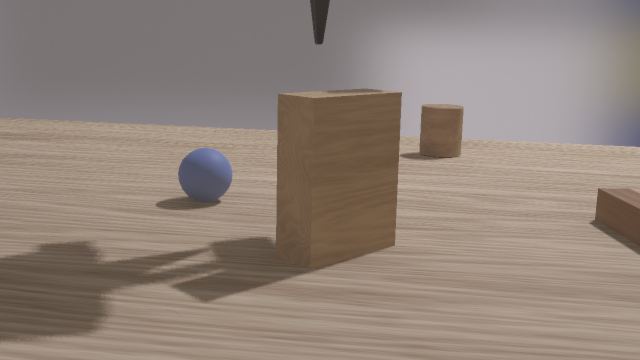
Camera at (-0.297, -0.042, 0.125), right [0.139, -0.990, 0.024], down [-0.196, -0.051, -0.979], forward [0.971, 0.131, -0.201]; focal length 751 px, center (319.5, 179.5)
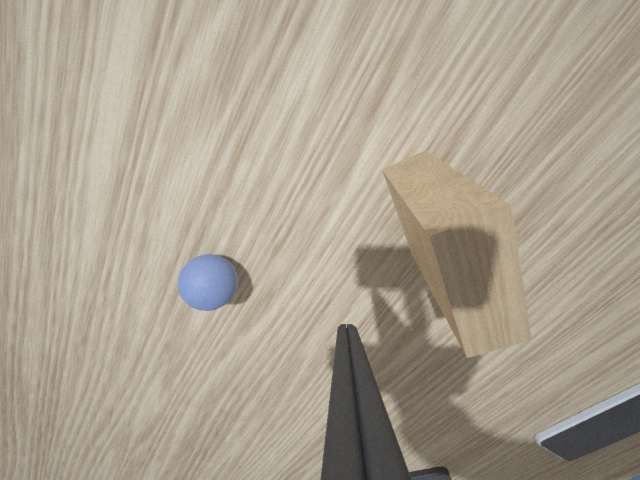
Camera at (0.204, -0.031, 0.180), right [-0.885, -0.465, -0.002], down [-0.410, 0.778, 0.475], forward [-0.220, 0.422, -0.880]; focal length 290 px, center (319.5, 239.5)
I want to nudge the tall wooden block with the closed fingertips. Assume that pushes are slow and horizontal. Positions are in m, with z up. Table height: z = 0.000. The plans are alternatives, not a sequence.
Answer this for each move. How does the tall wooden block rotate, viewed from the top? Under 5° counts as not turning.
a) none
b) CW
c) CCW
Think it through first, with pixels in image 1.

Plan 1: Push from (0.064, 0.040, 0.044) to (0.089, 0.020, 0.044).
Center of mass: (339, 173)
Path: (255, 189) to (302, 181)
The line of the push goes through the center of mass.
That leaves almost no lever to turn it.
Answer: a

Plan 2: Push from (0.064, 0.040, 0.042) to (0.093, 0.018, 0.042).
Center of mass: (339, 173)
Path: (254, 193) to (307, 184)
The line of the push goes through the center of mass.
That leaves almost no lever to turn it.
Answer: a
